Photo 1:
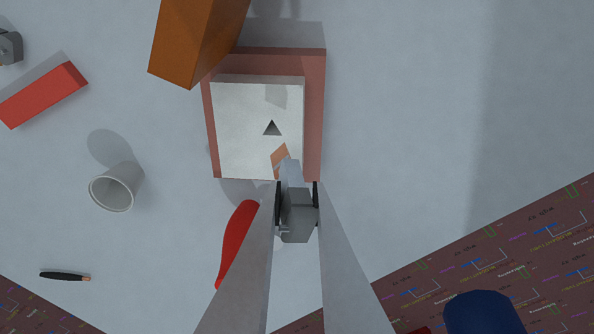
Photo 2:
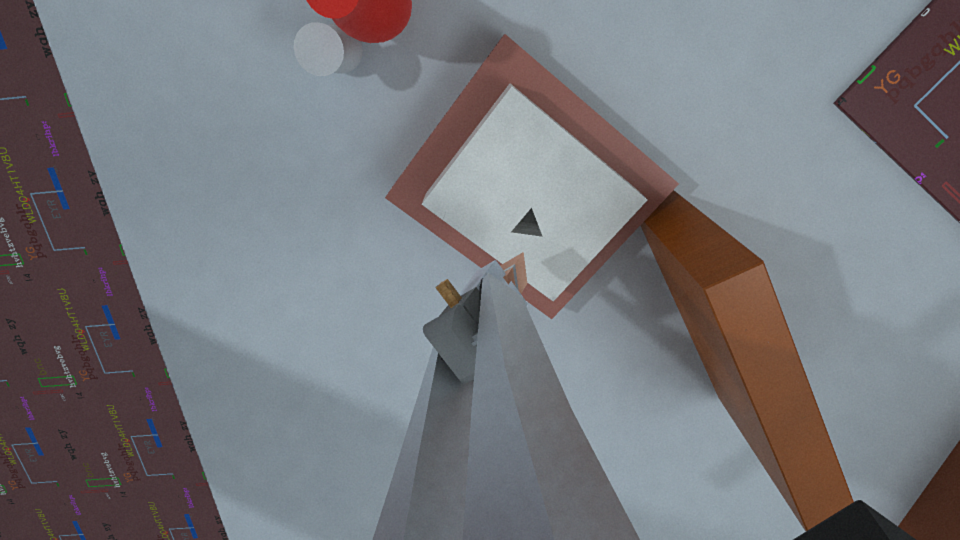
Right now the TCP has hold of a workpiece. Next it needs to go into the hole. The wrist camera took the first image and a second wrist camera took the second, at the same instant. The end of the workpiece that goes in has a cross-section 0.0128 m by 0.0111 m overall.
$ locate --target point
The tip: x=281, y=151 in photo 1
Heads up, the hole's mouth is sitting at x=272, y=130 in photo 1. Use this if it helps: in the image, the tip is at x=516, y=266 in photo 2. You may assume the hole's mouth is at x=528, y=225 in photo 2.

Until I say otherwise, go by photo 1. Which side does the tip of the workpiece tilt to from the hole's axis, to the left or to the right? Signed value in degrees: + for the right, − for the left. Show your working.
Tip at x=281, y=151
50 mm back along its center line: x=298, y=219
If it were straight, that would be at x=269, y=203
The difference has a component of 33.2 px to the right
At about 2.1 px/mm, that's 33.2 / 2.1 = 15.8 mm
Its back end leans asin(15.8 / 50) = 18° that way, so its tip points to the left
Answer: -18
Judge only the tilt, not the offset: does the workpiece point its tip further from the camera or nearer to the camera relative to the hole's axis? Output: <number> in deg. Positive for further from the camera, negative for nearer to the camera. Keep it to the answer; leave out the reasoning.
-8
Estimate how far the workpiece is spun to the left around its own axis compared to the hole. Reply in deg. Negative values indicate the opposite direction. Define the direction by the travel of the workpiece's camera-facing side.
-14
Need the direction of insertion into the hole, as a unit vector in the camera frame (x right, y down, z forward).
[0.08, -0.53, 0.85]
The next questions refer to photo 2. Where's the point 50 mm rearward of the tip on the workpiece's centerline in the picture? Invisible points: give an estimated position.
x=466, y=338
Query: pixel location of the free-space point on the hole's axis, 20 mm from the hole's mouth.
x=531, y=241
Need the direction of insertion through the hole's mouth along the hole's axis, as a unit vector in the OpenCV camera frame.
[0.01, -0.38, 0.92]
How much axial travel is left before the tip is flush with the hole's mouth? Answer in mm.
27.2 mm
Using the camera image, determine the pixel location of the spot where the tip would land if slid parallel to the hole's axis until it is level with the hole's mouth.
x=513, y=242
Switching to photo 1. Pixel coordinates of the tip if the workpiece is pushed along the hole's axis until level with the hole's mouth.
x=286, y=131
